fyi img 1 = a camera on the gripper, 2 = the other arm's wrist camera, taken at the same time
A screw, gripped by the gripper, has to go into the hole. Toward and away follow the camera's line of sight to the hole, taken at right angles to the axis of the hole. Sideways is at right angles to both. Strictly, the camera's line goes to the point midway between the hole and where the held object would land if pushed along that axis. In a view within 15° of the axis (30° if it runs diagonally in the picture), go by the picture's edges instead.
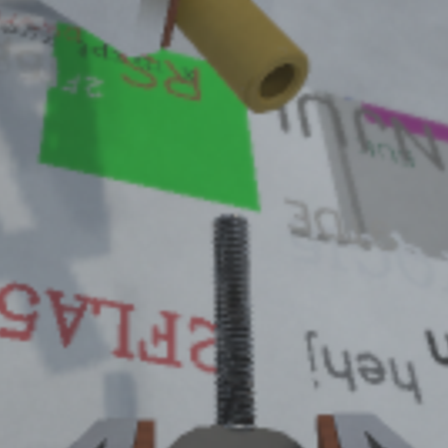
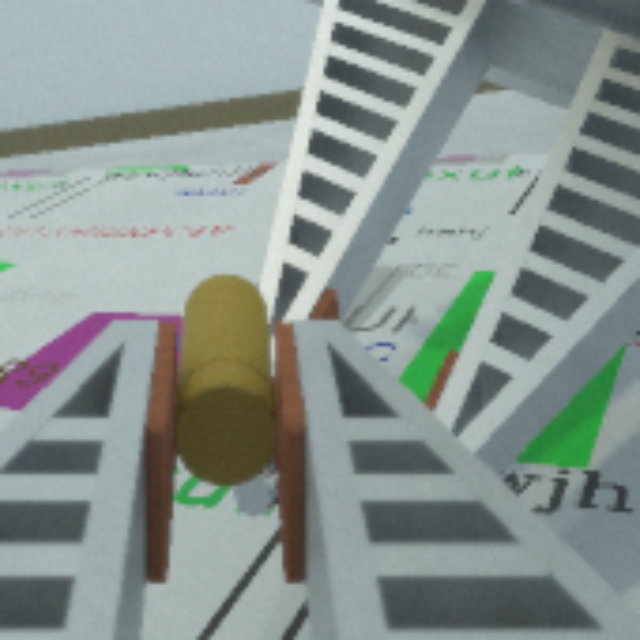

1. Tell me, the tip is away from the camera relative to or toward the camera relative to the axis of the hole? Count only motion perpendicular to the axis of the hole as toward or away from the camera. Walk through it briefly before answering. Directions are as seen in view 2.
View 2: tip at (250, 493), hole at (225, 314)
View 1: tip at (230, 220), hole at (279, 84)
Let g be the gap along the axis, d the offset away from view 2's camera, and s the offset to the right in view 2
s ≈ 2.5 mm
In view 2 it looks -19.4 mm out along the axis: 0.43 g - 0.9 d + 0.02 s = -19.4
In view 1 it looks 9.0 mm out along the axis: 0.83 g + 0.4 d - 0.39 s = 9.0
Solving: g = 1.3 mm, d = 22.2 mm
=> away
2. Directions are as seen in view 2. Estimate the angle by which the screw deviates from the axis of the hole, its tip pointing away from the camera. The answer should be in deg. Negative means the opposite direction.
-20
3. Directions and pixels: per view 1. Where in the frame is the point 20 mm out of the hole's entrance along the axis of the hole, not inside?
(380, 194)
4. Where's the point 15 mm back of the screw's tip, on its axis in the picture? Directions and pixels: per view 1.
(233, 333)
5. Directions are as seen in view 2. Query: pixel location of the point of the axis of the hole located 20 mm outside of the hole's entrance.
(225, 244)
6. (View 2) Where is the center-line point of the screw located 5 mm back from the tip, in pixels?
(268, 483)
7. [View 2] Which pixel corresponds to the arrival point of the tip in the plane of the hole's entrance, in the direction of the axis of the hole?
(251, 501)
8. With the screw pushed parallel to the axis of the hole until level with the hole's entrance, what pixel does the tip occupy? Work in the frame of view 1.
(225, 213)
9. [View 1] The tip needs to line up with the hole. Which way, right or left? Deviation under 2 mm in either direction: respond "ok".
right
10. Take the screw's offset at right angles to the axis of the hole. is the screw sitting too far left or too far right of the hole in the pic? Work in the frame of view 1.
too far left
